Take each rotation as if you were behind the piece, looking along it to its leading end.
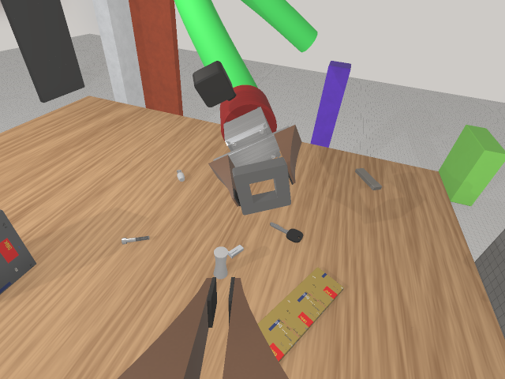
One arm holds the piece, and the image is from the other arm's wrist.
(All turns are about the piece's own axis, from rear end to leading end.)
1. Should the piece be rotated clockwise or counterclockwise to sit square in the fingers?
clockwise

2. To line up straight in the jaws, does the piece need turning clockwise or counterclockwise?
clockwise
